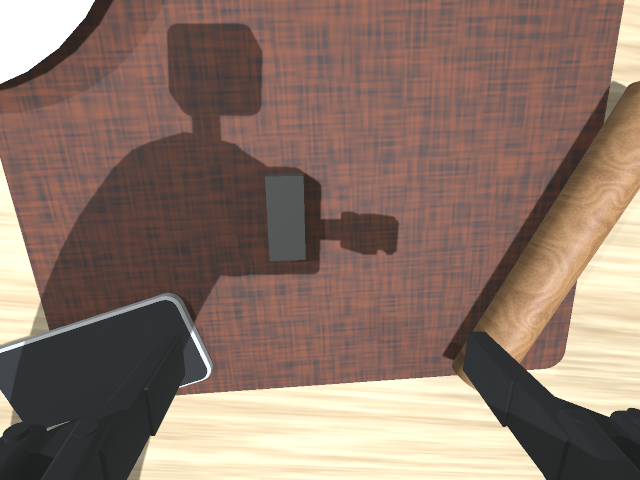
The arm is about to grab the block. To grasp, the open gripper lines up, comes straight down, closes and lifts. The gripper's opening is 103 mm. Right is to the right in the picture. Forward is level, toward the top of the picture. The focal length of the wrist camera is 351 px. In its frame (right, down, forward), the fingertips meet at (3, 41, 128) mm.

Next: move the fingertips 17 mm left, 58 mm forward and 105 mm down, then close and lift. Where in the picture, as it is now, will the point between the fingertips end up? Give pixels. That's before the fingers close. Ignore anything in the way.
(287, 169)

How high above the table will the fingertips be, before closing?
6 mm

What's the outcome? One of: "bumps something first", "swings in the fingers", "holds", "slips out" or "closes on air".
holds

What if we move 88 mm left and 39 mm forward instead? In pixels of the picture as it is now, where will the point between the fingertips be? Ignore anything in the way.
(56, 255)

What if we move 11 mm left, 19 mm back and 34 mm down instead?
(298, 348)

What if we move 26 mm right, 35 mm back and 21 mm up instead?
(407, 475)

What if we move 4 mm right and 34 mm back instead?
(338, 429)

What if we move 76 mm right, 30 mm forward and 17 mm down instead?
(514, 257)

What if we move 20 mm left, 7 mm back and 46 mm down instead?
(280, 312)

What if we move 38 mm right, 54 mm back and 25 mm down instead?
(401, 419)
